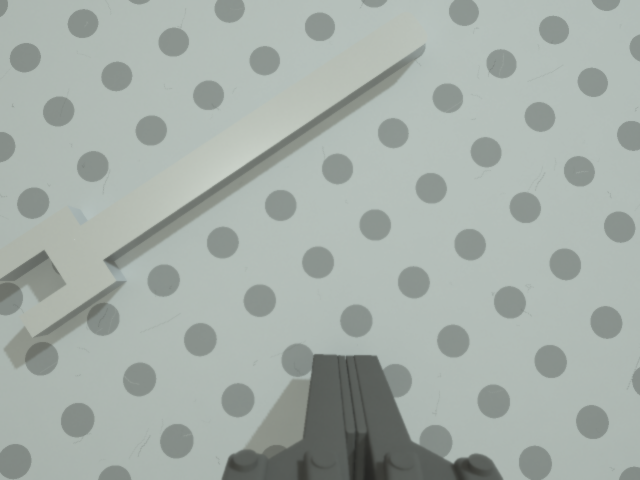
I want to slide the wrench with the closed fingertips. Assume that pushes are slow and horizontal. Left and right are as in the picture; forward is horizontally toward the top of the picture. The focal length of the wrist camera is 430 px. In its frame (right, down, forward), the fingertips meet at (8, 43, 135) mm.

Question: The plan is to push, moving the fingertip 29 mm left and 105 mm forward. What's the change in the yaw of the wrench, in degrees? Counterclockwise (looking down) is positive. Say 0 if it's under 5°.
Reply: 27
